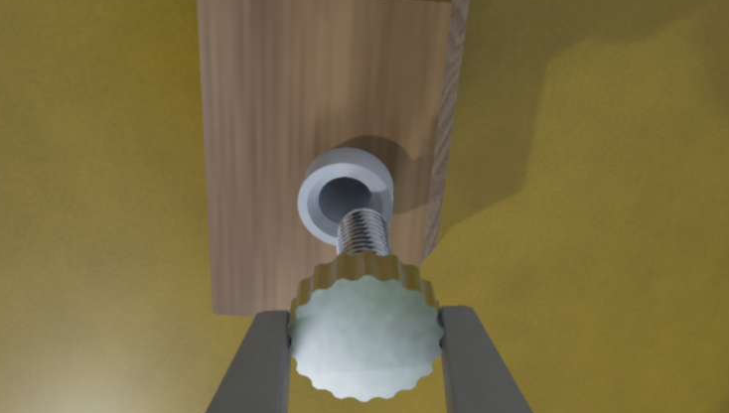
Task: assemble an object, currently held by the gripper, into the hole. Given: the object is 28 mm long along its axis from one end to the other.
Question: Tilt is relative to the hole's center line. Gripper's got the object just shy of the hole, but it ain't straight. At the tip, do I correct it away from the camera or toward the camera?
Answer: Toward
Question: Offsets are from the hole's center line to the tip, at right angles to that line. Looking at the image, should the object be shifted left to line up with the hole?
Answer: Yes
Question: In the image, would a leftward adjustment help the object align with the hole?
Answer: Yes
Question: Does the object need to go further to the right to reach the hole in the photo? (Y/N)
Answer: N
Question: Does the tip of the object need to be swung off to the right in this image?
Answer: Yes.
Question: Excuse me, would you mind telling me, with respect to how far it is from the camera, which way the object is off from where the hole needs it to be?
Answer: Too far from the camera
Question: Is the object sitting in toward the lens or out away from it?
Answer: out
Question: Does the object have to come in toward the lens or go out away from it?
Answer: in
